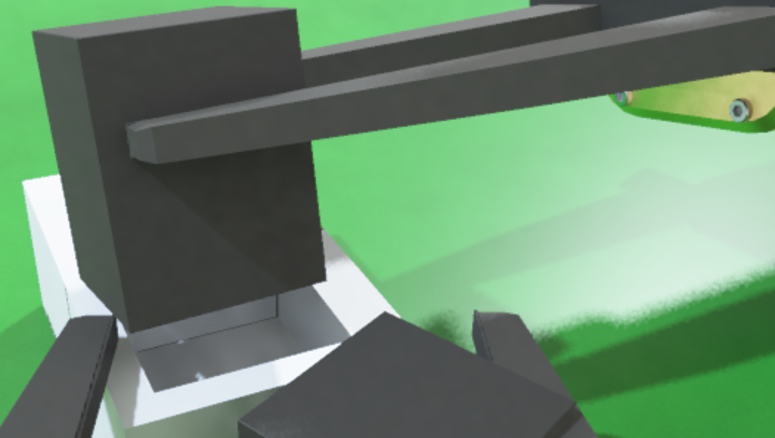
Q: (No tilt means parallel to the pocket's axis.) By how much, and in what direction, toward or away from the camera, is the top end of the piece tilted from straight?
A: 16° away from the camera

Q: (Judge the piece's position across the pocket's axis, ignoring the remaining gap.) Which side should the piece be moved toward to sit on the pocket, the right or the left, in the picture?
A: right

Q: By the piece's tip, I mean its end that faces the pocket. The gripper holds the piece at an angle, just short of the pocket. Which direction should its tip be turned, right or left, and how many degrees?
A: Left, 5 degrees

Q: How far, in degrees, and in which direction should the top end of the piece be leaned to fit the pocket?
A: 5° to the right

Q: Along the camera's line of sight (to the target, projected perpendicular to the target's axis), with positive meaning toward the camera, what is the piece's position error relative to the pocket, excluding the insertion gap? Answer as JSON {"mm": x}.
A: {"mm": 1.0}

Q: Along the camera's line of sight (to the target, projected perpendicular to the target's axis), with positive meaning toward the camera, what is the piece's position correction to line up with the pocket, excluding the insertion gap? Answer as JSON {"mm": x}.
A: {"mm": -1.0}

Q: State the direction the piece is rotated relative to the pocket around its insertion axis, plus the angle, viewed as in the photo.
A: counterclockwise, 3°

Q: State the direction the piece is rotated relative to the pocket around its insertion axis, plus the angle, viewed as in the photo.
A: counterclockwise, 3°

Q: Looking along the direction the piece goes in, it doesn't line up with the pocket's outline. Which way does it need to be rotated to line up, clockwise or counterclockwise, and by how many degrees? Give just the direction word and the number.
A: clockwise 3
